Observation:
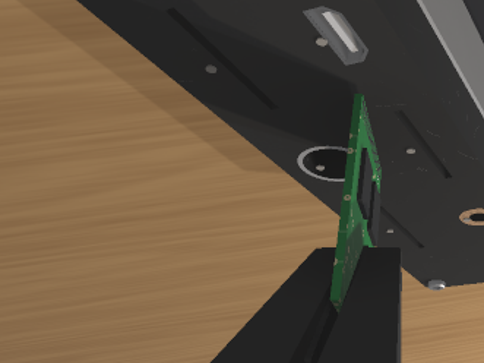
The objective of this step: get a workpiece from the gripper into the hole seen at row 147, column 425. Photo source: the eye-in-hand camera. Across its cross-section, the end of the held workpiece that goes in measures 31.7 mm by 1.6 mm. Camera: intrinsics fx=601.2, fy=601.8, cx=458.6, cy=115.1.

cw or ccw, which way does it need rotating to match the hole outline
ccw

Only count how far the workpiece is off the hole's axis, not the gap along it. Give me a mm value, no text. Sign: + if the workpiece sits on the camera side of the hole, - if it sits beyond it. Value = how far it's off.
6.1

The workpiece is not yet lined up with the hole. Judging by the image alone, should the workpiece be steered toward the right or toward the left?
Toward the right
